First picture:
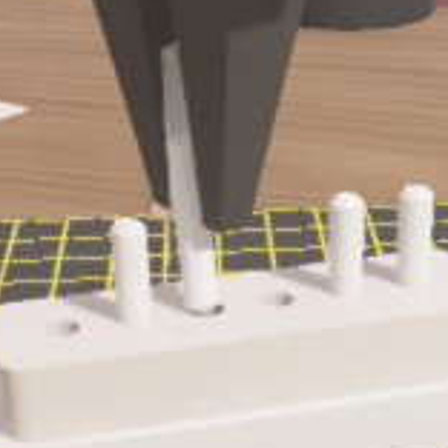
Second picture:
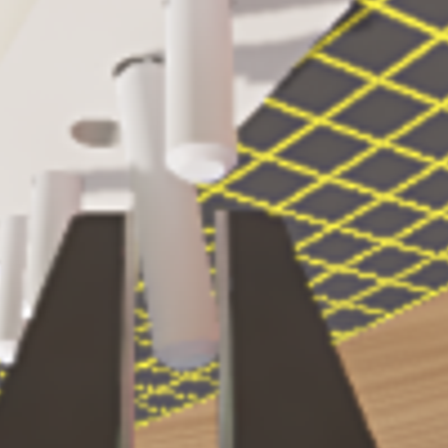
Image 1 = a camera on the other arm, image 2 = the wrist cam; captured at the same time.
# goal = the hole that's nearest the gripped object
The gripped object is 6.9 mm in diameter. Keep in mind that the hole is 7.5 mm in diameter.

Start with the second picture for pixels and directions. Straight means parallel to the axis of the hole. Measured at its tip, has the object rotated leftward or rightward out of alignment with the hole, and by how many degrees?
Leftward, 8°

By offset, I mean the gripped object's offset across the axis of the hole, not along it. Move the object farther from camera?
Yes

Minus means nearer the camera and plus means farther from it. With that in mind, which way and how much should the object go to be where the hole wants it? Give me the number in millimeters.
+1.1 mm

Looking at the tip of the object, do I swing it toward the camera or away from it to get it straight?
Away

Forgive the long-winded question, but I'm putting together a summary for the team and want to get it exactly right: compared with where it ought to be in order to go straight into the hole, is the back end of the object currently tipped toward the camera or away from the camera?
Away

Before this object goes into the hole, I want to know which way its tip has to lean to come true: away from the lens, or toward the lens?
Away from the lens
